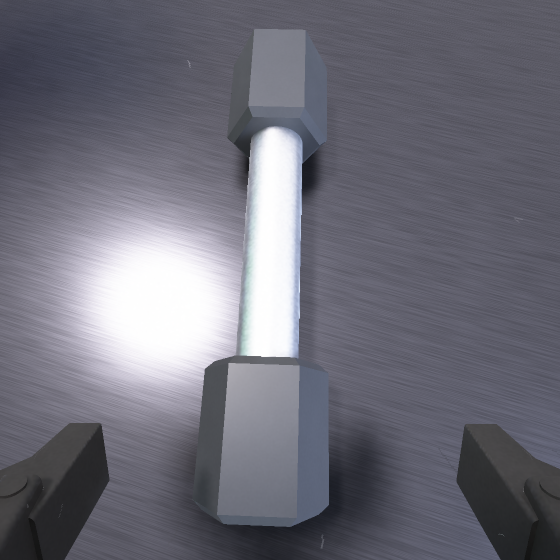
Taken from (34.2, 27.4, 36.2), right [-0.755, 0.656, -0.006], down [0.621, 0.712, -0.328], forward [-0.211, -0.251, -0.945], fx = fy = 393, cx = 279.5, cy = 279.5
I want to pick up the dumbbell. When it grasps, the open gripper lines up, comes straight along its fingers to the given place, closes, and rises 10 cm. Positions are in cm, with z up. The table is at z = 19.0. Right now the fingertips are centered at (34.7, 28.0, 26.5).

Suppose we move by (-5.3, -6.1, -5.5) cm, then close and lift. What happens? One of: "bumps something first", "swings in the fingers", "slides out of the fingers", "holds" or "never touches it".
holds

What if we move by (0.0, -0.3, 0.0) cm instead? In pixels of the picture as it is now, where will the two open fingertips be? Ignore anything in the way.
(98, 442) and (450, 443)

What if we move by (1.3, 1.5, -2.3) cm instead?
(133, 524) and (435, 526)
